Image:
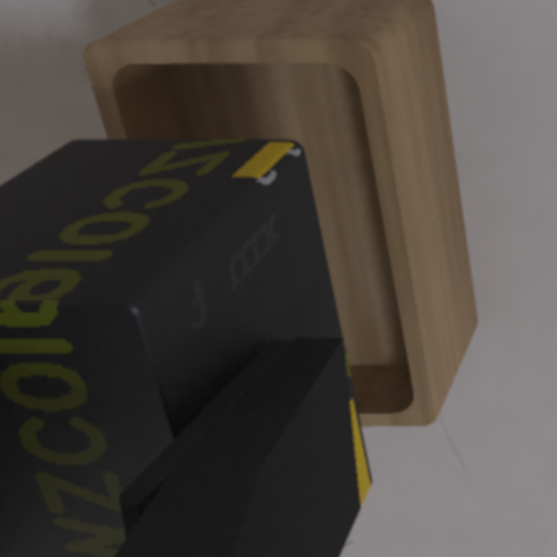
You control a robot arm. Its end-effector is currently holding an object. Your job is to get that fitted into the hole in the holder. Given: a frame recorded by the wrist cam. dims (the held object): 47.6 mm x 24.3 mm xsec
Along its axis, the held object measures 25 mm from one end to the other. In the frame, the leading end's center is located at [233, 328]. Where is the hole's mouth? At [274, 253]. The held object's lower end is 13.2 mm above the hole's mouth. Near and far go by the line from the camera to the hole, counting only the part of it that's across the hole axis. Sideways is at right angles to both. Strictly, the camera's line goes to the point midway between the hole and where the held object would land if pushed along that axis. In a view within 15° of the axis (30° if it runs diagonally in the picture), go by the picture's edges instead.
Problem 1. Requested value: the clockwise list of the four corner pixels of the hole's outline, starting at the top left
[105, 63], [354, 62], [417, 413], [207, 414]
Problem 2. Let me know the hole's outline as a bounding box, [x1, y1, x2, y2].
[105, 62, 417, 414]
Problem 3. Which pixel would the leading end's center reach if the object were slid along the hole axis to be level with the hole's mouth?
[292, 256]
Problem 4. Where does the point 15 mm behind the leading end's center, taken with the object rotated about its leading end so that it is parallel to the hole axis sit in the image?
[143, 436]
